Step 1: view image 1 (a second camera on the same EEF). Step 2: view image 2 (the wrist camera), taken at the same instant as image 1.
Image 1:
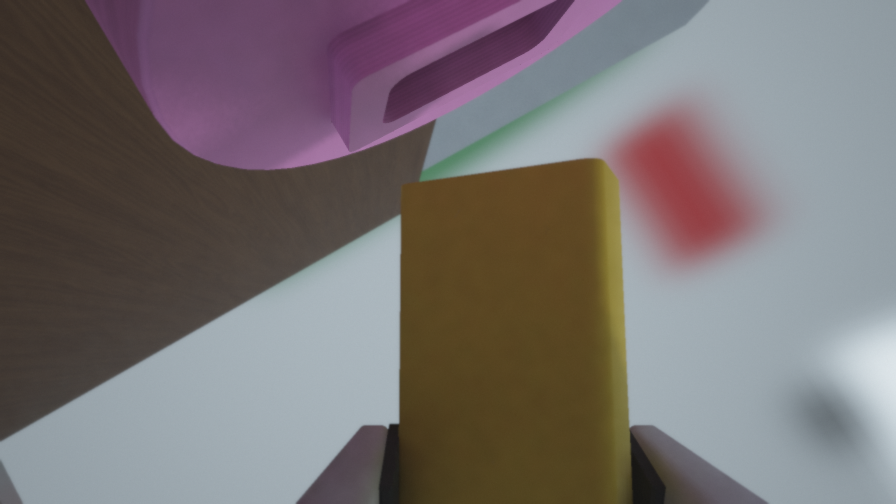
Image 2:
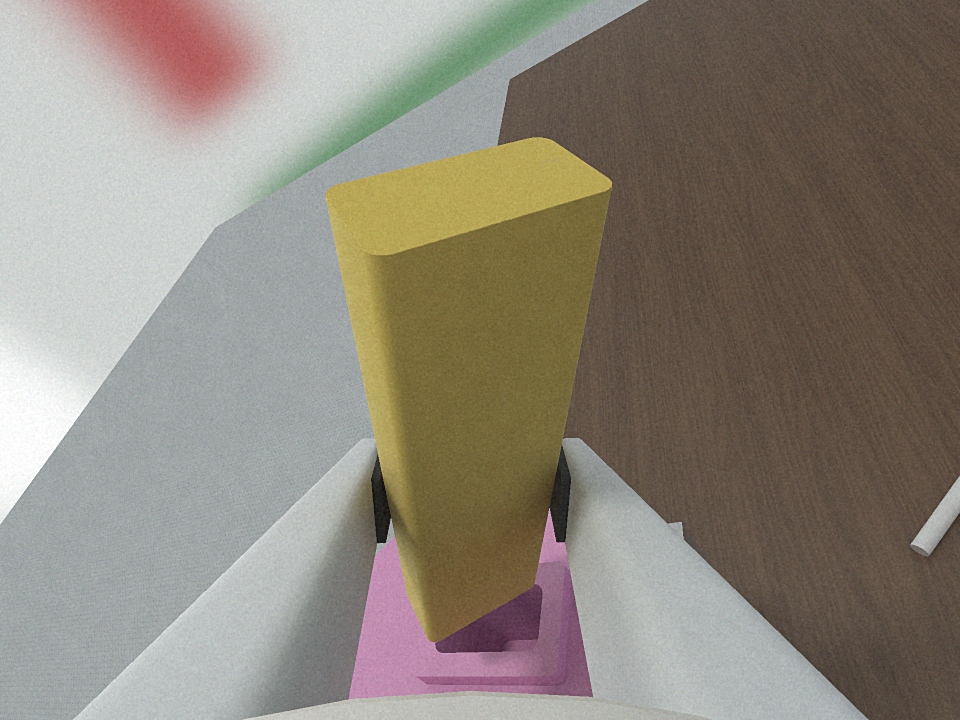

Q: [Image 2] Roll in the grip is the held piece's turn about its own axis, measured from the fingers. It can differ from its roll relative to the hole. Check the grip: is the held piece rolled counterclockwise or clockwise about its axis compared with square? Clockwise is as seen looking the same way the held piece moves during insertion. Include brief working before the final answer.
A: Across its tip, its midline runs from x=416, y=616 to x=522, y=558
Square in the fingers, that would run from x=411, y=586 to x=531, y=585
So it's rolled about 29° counterclockwise
So: Counterclockwise
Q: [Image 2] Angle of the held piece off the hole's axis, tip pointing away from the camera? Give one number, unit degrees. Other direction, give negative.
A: 27
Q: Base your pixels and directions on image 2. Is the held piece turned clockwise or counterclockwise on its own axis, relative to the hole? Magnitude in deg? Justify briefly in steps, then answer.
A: Across its tip, its midline runs from x=416, y=616 to x=522, y=558
Matched to the hole, that would run from x=413, y=575 to x=531, y=596
So it's rolled about 39° counterclockwise
So: Counterclockwise, 39°
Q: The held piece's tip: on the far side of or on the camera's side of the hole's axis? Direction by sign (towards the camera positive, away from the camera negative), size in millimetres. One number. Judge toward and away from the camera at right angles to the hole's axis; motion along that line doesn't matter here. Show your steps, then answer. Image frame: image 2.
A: Image 2: tip at x=471, y=586, hole at x=487, y=618
Image 1: tip at x=507, y=184, hole at x=476, y=61
Let g be the gap along the axis, d the offset away from image 2's camera, and s the offset downward in image 2
s ≈ -3.3 mm
In image 2 it looks 8.2 mm out along the axis: 0.63 g + 0.78 d + 0.01 s = 8.2
In image 1 it looks 18.0 mm out along the axis: 0.97 g + 0.22 d - 0.12 s = 18.0
Solving: g = 19.3 mm, d = -5.0 mm
So: 5.0
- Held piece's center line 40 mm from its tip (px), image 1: x=511, y=448
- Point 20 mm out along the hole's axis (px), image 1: x=539, y=170
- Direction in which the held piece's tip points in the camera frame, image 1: [0.00, -0.99, 0.12]
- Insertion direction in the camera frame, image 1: [-0.51, -0.86, -0.02]
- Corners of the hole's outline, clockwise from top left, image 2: x=446, y=590, x=543, y=582, x=537, y=651, x=432, y=653
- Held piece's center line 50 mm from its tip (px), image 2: x=471, y=482
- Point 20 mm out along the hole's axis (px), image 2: x=451, y=585
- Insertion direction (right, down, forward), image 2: [0.50, 0.69, 0.53]
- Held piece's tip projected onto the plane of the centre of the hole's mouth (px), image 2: x=506, y=618
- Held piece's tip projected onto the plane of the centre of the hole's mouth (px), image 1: x=445, y=76
